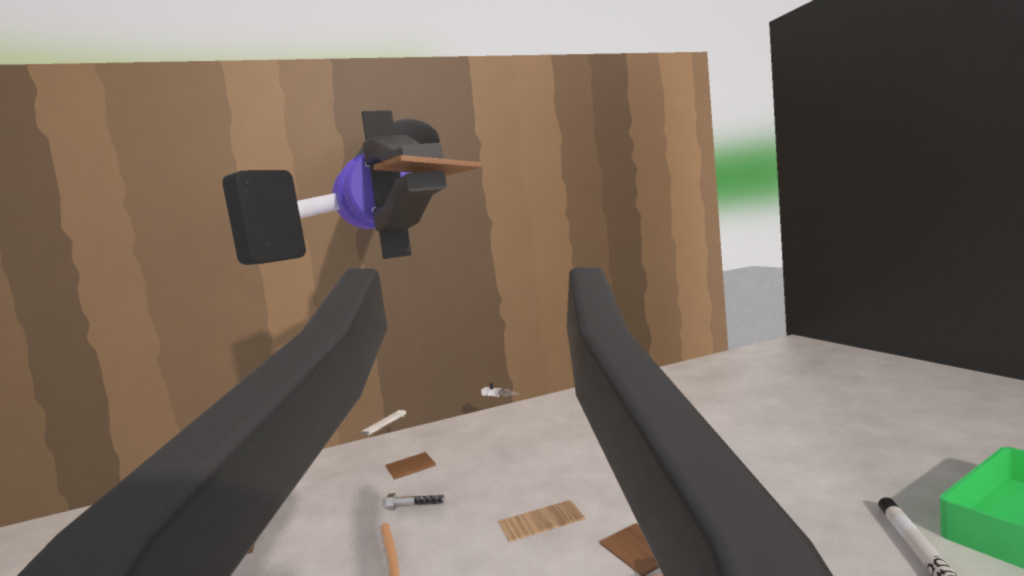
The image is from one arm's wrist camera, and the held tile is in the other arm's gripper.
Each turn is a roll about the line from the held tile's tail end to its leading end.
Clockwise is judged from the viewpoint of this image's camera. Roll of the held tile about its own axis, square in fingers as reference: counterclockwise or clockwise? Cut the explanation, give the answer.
Clockwise
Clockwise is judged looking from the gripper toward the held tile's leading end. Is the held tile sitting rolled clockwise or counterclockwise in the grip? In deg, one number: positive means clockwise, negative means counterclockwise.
-7
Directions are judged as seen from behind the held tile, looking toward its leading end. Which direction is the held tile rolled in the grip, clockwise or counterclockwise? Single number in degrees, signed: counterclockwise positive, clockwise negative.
7
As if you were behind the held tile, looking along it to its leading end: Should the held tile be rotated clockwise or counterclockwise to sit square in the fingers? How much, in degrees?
Clockwise, 7°
